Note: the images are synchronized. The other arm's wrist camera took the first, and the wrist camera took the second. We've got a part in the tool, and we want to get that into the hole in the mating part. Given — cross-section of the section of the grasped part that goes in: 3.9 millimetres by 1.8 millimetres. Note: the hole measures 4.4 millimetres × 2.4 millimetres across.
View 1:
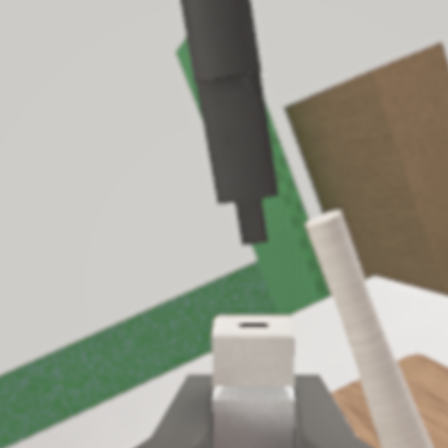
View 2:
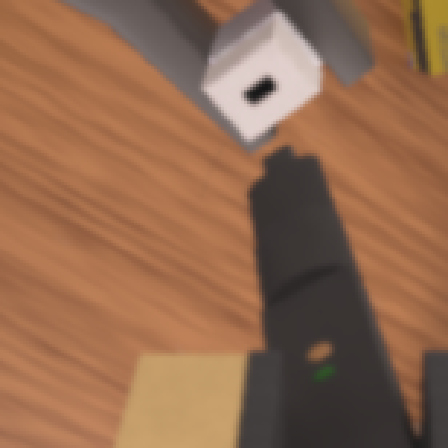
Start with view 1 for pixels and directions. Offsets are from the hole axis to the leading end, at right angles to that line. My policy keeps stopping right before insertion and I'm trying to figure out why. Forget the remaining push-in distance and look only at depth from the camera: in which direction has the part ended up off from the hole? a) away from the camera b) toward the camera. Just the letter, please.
a
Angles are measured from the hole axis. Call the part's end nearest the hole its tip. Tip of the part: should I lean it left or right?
Left.
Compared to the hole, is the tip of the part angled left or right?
Right.
